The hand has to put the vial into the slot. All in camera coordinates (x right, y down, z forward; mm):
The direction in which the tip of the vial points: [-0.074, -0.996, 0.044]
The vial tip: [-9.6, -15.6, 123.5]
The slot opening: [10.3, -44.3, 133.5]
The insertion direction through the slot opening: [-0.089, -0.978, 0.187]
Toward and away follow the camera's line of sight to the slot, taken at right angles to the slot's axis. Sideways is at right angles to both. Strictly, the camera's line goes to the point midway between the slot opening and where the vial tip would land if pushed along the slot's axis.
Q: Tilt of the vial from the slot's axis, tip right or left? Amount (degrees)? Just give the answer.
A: right, 1 degree
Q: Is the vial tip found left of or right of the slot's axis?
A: left
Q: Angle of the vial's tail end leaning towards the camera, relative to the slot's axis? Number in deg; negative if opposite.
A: -8
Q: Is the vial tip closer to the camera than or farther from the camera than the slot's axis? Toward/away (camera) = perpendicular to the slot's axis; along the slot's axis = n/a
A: closer
